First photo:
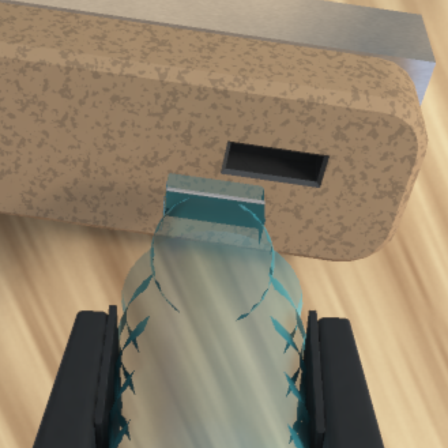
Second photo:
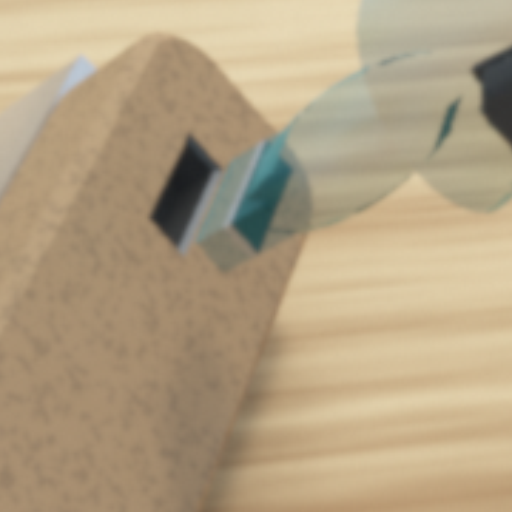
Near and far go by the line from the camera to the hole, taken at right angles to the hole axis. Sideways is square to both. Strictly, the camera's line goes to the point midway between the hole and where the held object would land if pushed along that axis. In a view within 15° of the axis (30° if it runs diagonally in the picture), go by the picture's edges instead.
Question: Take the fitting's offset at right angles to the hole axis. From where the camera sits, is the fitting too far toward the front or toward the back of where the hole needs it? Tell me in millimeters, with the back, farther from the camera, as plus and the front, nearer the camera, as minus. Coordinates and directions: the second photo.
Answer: -8.2 mm

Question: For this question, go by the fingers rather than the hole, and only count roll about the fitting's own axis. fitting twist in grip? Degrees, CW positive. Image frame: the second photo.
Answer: +9°

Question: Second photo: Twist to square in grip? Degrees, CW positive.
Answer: -9°

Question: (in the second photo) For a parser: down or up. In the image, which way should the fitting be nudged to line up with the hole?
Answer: up
